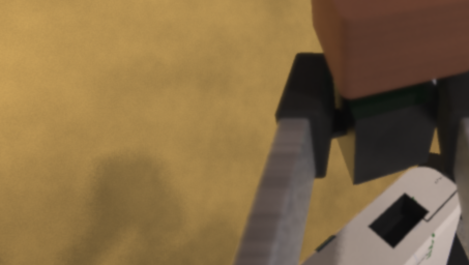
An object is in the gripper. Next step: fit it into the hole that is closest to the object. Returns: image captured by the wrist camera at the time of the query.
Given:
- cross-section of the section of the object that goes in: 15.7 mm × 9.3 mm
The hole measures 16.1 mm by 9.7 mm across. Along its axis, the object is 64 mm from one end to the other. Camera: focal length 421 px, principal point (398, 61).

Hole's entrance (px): (399, 218)
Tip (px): (377, 164)
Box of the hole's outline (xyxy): [367, 192, 429, 249]
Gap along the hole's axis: 12 mm
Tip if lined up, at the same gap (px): (403, 191)
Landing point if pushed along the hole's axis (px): (374, 191)
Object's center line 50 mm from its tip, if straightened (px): (389, 9)

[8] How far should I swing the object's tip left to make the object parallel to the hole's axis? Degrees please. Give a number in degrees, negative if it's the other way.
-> -1.2

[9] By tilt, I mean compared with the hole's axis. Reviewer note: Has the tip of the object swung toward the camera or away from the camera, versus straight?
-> The tip has swung 8.5° away from the camera.

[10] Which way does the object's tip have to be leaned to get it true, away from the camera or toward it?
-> Toward

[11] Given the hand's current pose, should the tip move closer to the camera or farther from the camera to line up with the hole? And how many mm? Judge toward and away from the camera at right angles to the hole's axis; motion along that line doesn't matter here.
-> Closer, 8 mm

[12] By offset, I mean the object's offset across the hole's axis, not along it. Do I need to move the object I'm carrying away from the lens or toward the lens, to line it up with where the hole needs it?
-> I need to move it toward the lens.

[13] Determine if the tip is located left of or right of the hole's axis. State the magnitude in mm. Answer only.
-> Left, 8 mm

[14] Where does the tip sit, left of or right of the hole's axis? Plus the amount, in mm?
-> Left, 8 mm

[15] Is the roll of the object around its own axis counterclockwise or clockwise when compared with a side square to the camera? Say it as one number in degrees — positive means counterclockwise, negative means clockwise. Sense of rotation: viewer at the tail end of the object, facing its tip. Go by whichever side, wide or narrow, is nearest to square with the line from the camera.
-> 25.3

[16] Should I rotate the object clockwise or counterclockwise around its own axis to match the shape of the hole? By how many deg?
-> Counterclockwise, 26.0°

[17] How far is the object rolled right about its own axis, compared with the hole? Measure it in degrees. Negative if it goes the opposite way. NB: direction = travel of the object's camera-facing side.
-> -26.0

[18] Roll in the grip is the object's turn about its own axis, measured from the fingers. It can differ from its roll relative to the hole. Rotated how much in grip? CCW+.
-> +20.9°
